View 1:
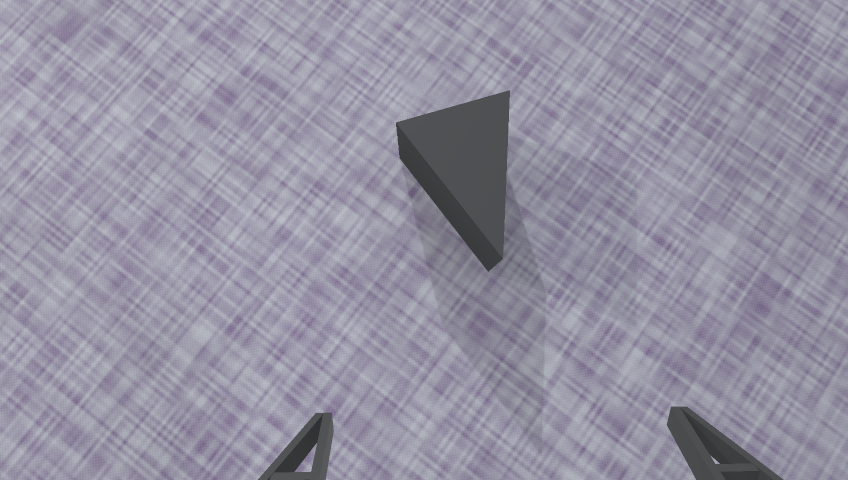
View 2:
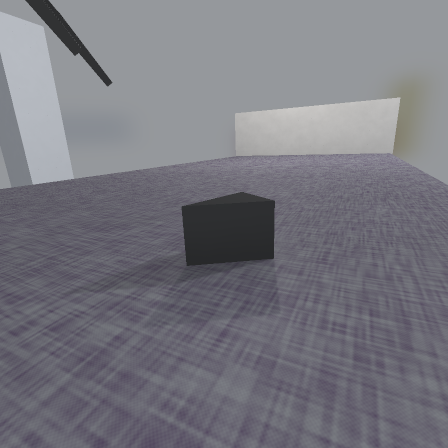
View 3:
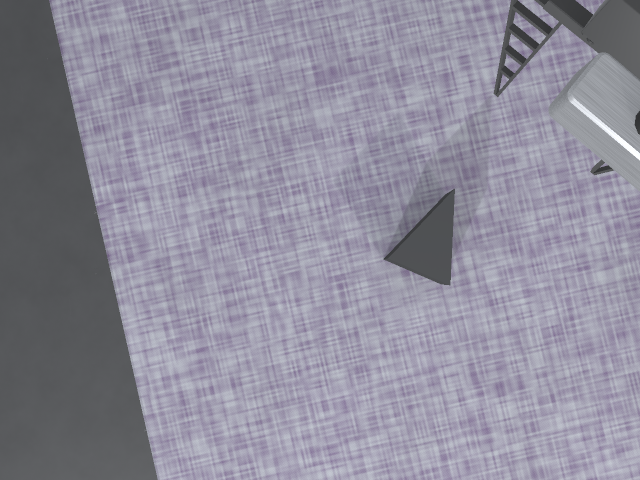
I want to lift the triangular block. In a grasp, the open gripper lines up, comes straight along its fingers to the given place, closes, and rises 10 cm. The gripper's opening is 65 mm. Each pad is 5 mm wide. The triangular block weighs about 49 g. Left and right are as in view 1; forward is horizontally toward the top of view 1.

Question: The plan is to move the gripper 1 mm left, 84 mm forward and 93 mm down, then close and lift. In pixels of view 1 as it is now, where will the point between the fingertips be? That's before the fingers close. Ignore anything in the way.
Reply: (458, 153)

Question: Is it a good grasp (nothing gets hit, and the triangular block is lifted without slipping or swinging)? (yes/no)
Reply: yes
